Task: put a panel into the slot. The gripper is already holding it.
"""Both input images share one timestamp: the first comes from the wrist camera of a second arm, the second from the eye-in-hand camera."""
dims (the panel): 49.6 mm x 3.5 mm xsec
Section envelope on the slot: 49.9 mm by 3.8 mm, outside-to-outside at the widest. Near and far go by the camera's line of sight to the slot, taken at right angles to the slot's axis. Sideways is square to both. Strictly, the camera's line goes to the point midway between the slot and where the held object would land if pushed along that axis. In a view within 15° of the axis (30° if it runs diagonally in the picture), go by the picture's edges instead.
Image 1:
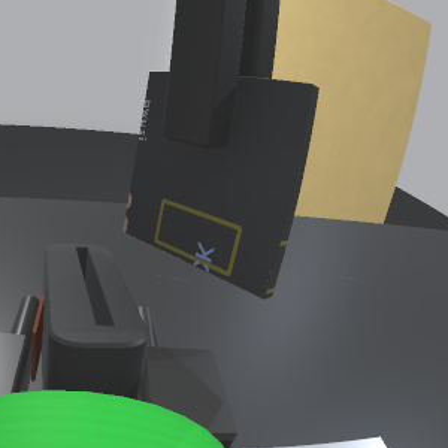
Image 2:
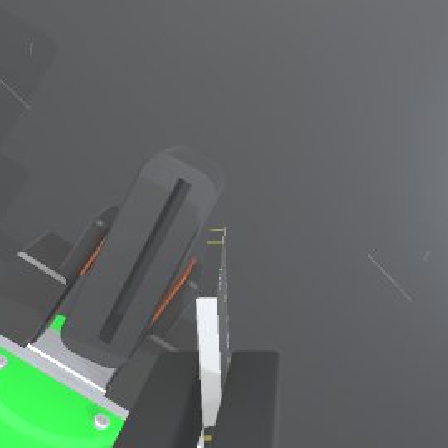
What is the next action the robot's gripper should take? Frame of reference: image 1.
Tilt the panel's tail end 4 deg left, pivoting on its leading end. Turn it 29 deg clockwise, as seen from its tail end. Move the panel 24.3 mm left and 4.8 mm closer to the camera. Then slide it straight in.
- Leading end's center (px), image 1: [188, 261]
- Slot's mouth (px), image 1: [91, 278]
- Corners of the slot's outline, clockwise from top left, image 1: [75, 247], [87, 247], [114, 325], [96, 325]
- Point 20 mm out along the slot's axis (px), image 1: [97, 201]
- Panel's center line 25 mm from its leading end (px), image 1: [208, 165]
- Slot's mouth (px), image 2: [143, 263]
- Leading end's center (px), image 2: [221, 320]
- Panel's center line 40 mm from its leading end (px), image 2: [214, 404]
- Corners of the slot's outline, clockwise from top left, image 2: [178, 177], [192, 184], [109, 344], [96, 338]
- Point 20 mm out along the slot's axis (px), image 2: [122, 288]
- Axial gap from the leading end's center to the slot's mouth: 6.2 mm
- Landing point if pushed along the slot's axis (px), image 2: [223, 311]
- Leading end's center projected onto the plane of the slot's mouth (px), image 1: [185, 283]
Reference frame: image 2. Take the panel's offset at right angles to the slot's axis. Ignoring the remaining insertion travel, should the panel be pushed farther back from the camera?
No.
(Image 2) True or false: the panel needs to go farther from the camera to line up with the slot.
False
